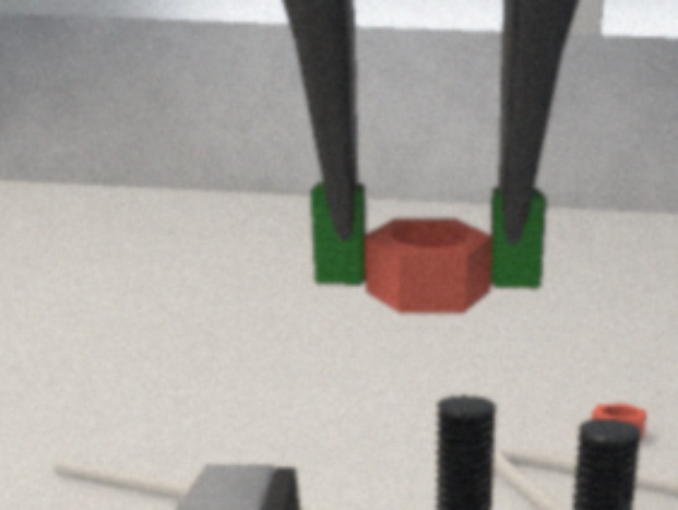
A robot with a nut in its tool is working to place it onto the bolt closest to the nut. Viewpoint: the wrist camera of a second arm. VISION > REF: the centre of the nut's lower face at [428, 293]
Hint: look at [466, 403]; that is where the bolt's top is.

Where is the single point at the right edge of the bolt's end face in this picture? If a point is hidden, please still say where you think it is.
[496, 404]

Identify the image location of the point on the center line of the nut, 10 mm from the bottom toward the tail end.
[429, 236]

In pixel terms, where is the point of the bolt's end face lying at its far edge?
[466, 394]

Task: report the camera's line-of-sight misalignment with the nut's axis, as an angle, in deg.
69

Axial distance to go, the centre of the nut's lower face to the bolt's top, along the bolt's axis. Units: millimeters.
21 mm

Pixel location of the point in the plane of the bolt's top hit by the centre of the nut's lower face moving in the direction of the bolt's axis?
[428, 410]

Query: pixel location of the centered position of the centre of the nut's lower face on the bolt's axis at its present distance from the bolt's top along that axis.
[469, 289]

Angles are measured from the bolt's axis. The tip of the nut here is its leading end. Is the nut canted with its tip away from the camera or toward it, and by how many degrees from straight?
Tip away from the camera, 8°

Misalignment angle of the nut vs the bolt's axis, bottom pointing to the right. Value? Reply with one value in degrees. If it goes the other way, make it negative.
0

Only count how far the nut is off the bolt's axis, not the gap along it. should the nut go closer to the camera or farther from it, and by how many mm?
farther from the camera, 4 mm

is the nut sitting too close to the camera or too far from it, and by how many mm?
too close to the camera, 4 mm

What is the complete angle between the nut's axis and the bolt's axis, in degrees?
8
